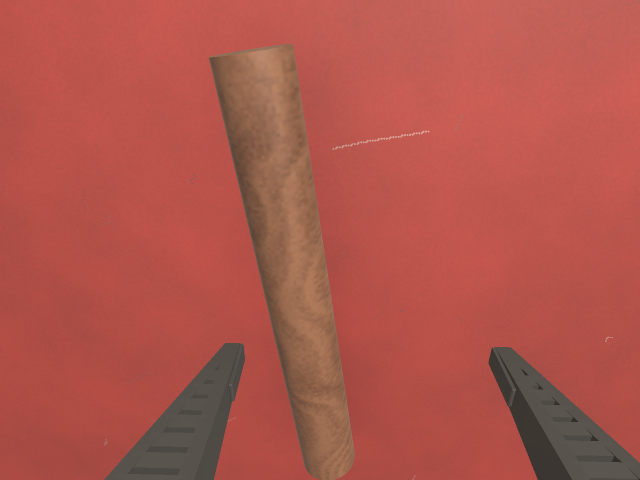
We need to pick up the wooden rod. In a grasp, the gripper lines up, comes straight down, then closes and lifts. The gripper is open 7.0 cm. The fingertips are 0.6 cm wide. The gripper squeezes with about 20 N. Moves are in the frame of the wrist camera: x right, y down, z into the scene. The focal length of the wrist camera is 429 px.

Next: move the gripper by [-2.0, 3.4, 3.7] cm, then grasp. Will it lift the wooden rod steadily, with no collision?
Yes

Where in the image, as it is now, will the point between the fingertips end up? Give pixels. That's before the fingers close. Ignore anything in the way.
[302, 416]

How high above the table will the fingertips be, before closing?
0.8 cm
